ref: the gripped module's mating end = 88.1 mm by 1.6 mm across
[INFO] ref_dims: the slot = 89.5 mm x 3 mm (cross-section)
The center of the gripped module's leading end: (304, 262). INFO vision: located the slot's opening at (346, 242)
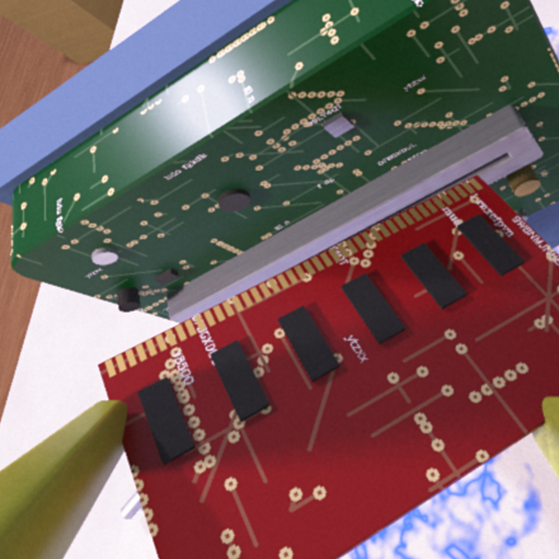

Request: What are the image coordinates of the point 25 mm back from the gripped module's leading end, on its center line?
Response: (367, 358)

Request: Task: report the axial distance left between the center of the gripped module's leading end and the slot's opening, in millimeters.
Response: 14 mm

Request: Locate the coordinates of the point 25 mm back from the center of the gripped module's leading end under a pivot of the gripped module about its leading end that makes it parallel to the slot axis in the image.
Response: (336, 380)

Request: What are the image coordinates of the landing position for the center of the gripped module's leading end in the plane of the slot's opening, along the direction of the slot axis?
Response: (290, 208)

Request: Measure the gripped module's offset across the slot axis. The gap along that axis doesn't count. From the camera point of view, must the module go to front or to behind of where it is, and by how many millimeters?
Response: To behind, 23 mm

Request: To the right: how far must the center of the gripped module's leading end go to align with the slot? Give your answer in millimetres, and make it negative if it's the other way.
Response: 10

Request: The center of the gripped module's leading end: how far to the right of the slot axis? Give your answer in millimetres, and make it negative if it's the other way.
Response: -10

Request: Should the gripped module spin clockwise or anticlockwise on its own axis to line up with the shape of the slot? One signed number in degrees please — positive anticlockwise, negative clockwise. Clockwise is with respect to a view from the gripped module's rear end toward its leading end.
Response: 29.8

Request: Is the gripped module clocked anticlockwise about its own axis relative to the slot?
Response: no

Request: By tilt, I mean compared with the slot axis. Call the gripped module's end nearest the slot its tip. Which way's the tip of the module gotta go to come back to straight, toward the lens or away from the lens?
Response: Toward

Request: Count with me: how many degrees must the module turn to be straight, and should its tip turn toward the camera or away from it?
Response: 8.4 degrees, toward the camera.

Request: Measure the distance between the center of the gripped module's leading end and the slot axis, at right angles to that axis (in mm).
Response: 25 mm
